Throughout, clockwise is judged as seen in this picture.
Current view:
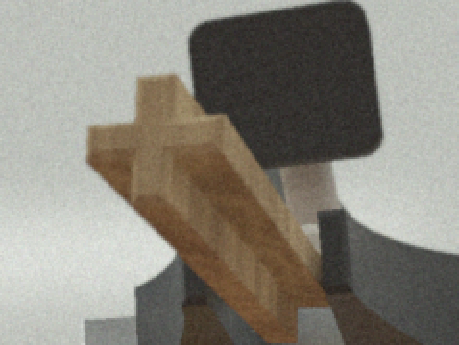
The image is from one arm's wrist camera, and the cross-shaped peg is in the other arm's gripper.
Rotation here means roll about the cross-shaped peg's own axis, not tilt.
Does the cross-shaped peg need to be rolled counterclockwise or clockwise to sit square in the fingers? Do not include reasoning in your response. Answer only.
counterclockwise

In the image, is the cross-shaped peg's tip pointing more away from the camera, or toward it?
toward
